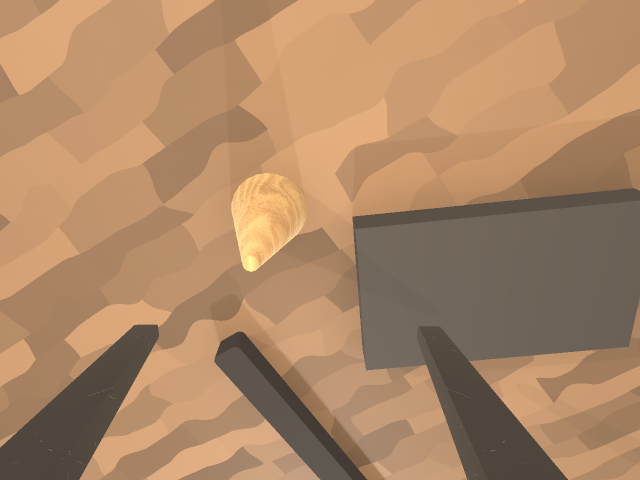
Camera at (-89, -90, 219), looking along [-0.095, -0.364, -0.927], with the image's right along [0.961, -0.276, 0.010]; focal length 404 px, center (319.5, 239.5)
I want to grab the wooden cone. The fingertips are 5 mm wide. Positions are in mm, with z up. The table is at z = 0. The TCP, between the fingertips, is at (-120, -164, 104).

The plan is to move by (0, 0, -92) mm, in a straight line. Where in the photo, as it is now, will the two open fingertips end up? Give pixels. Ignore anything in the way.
(218, 232) and (378, 233)

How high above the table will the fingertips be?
12 mm

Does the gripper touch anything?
Yes
